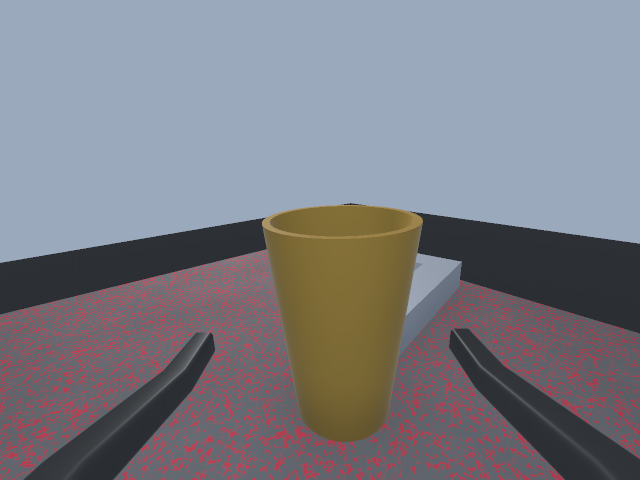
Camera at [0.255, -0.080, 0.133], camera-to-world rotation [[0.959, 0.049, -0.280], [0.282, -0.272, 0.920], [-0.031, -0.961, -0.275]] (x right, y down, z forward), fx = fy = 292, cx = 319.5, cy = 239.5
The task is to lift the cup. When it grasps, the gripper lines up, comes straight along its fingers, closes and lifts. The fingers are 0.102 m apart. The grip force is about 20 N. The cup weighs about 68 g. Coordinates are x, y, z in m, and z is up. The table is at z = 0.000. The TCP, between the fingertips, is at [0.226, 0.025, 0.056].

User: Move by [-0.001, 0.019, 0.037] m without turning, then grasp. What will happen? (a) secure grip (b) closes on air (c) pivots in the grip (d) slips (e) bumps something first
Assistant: a

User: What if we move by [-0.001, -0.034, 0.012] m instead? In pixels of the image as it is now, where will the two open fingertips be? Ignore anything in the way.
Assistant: [139, 374] and [462, 370]

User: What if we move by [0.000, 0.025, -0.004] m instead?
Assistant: [244, 321] and [442, 317]

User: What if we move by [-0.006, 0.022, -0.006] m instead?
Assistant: [231, 325] and [431, 322]

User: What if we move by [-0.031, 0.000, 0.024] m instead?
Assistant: [148, 286] and [378, 282]
